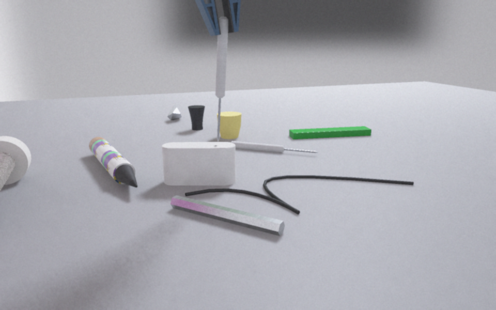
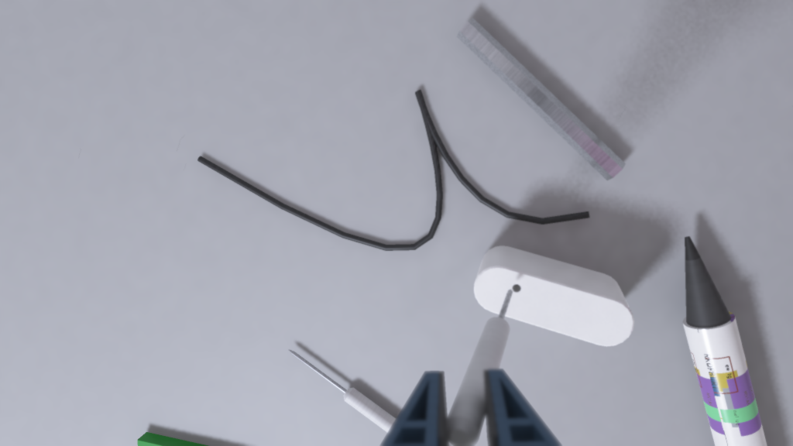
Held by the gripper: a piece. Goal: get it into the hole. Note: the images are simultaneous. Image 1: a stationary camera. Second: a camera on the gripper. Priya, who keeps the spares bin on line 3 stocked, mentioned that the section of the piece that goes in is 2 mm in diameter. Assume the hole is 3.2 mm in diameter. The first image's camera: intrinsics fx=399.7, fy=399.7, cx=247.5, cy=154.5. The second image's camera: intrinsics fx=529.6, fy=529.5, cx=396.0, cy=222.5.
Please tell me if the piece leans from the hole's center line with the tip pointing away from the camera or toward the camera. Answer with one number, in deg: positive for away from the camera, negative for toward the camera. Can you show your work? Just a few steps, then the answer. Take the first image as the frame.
If it were straight, the piece would be seen about 75° from end-on
It's seen about 76° from end-on
Its back end leans 76 - 75 = 1° away from the camera, so its tip points toward the camera
=> -1

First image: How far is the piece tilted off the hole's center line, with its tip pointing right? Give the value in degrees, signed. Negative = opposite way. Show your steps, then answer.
Tip at (218, 141)
50 mm back along its center line: (220, 79)
If it were straight, that would be at (216, 79)
The difference has a component of 4.6 px right
At about 1.28 px/mm, that's 4.6 / 1.28 = 3.6 mm
Its back end leans asin(3.6 / 50) = 4° that way, so its tip points left
=> -4
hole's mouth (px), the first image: (215, 145)
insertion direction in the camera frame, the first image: [0.01, 0.96, 0.29]
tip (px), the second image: (511, 289)
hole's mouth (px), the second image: (516, 288)
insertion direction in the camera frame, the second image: [0.24, -0.21, 0.95]
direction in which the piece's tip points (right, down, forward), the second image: [0.31, -0.21, 0.93]
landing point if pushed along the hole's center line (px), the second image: (511, 286)
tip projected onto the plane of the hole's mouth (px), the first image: (218, 145)

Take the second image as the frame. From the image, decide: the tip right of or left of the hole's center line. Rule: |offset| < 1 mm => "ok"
left
